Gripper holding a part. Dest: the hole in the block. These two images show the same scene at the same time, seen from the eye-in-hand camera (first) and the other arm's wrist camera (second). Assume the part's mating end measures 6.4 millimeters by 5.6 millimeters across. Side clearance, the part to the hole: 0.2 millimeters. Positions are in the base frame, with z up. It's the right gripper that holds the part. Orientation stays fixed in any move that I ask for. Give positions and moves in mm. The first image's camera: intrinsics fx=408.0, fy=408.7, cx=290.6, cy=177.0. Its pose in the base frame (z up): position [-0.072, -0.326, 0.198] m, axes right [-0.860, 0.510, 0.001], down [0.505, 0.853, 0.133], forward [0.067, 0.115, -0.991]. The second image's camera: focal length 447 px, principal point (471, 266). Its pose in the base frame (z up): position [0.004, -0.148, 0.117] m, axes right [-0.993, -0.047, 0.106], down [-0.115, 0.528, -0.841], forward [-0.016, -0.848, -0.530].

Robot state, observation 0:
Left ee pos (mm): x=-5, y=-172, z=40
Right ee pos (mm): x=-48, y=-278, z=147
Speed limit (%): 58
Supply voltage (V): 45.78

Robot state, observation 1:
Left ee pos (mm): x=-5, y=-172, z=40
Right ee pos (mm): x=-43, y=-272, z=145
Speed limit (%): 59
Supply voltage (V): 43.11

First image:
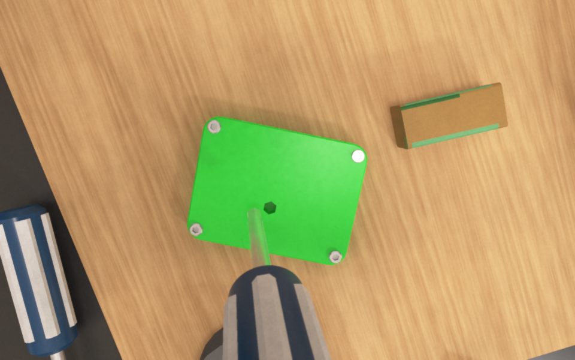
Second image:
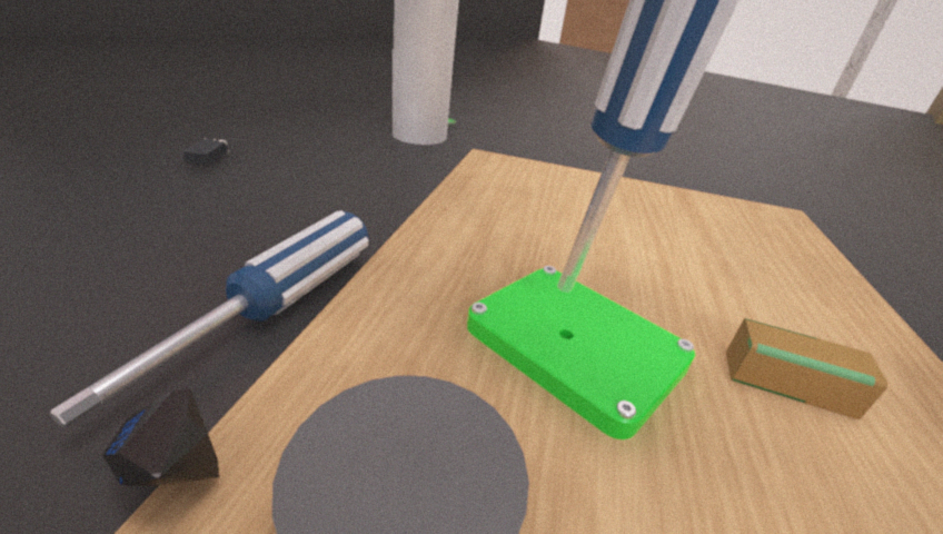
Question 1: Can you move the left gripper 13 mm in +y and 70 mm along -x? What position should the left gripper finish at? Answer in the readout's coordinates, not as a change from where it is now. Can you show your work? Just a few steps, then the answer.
Now at x=-5, y=-172, z=40
Move by x=-70, y=13, z=0
x: -5 - 70 = -75
y: -172 + 13 = -159
z: 40 + 0 = 40
Answer: x=-75, y=-159, z=40
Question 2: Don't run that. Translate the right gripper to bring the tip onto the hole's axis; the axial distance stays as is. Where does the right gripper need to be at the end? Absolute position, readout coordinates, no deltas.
x=-48, y=-267, z=145
